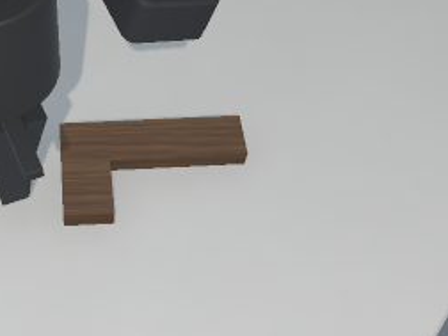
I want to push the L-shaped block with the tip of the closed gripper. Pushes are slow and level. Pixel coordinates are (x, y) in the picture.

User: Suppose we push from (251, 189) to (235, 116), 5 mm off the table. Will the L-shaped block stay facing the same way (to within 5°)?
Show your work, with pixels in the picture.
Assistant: In the picture, it goes mostly up.
The center of mass is at (136, 155).
The push's line passes right of the center of mass.
Pushing up, right of the center of mass, turns it counterclockwise.
Answer: No.
